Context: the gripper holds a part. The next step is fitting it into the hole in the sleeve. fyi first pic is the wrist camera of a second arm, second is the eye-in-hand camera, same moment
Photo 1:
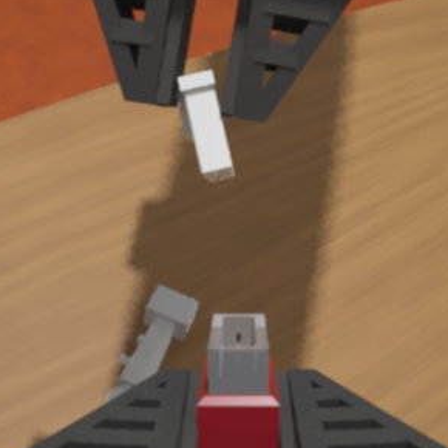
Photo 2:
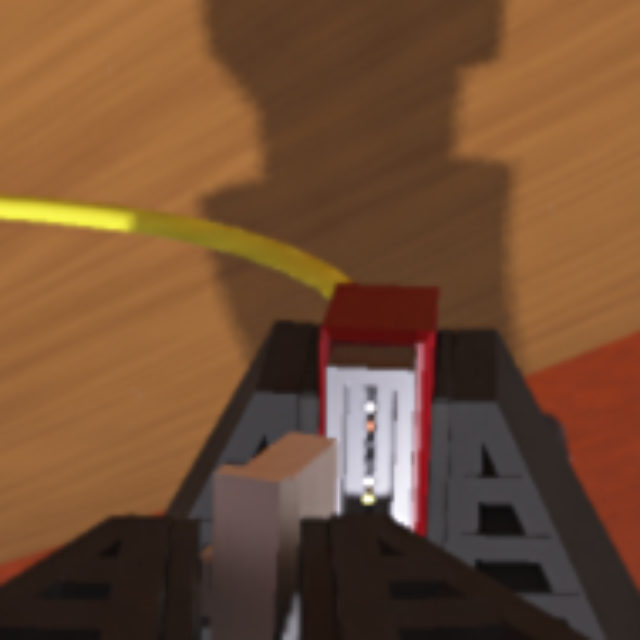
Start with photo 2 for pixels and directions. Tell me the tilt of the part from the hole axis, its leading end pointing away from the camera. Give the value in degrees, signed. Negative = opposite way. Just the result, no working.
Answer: +4
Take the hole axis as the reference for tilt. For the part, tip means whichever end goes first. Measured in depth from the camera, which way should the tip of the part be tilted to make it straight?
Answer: Toward the camera
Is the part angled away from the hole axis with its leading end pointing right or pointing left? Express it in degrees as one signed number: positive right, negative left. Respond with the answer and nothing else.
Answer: +14
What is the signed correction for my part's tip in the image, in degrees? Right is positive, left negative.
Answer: -14°
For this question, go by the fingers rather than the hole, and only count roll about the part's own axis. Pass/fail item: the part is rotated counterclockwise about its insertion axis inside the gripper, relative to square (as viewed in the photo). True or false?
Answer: False
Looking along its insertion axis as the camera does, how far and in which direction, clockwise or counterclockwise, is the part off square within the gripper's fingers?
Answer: It's 2° clockwise off square in the fingers.
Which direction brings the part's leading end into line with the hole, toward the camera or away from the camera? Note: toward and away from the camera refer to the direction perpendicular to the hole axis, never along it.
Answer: away
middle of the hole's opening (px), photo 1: (238, 329)
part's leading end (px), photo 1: (219, 176)
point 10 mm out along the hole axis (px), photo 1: (238, 265)
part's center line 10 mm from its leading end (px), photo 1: (205, 114)
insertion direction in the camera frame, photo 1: [0.00, 1.00, 0.03]
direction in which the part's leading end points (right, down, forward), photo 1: [0.22, 0.97, -0.07]
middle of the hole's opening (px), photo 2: (367, 469)
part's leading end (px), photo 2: (309, 532)
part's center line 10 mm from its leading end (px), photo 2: (265, 574)
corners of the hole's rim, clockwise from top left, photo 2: (343, 383), (397, 386), (391, 550), (339, 547)
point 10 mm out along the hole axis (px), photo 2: (359, 513)
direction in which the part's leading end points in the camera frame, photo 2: [0.37, -0.05, 0.93]
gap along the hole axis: 23.3 mm
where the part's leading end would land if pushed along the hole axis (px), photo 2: (338, 425)
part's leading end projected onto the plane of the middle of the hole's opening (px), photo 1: (219, 322)
